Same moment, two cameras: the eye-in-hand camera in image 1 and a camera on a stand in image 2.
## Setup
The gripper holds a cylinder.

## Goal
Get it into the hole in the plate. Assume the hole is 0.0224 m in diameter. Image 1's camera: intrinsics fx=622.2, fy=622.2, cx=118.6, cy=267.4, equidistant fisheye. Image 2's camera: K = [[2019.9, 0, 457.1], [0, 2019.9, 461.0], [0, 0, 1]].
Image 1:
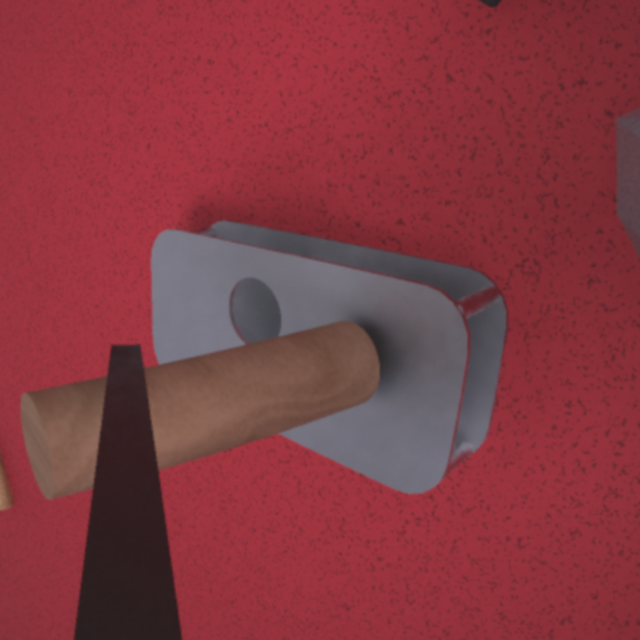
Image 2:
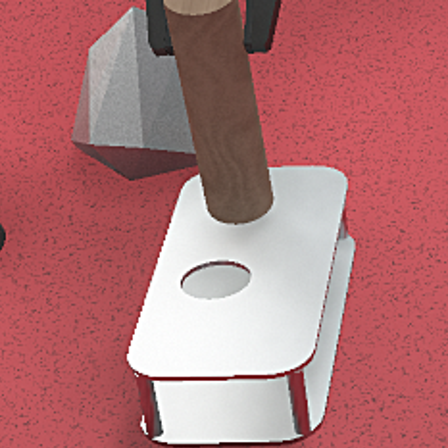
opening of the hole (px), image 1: (254, 313)
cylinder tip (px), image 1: (349, 363)
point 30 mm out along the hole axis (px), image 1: (176, 336)
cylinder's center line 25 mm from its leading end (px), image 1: (272, 386)
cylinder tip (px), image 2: (240, 201)
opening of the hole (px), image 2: (215, 279)
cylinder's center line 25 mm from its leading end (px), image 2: (228, 142)
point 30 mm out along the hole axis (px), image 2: (201, 196)
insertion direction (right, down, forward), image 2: [0.07, 0.79, 0.61]
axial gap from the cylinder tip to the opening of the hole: 4.7 mm
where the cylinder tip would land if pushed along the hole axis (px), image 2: (242, 214)
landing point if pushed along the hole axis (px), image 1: (359, 358)
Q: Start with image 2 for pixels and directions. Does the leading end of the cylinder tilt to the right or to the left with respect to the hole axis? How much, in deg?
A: 2° right
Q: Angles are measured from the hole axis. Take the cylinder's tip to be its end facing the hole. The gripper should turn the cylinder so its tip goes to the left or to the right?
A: So the tip goes to the left.
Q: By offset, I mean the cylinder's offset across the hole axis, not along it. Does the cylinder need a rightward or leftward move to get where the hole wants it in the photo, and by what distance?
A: Leftward, 11.6 mm
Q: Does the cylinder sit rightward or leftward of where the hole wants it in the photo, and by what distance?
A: Rightward, 11.6 mm
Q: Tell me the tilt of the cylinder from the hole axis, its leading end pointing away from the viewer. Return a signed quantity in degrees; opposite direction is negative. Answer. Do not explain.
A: +10
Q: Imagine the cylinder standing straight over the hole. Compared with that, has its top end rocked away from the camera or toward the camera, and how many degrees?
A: Toward the camera, 10 degrees.
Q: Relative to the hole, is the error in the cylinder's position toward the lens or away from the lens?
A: Away from the lens
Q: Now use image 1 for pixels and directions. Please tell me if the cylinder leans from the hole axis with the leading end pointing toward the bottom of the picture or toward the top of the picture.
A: down
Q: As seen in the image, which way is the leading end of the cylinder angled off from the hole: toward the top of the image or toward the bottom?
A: bottom
